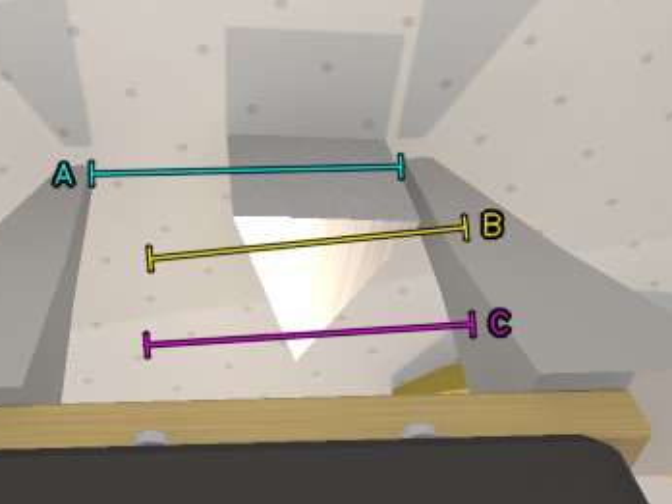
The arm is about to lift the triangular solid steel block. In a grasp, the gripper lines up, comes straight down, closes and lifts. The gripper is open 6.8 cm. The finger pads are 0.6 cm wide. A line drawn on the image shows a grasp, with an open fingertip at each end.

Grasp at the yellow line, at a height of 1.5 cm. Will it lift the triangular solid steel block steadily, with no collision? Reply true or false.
true
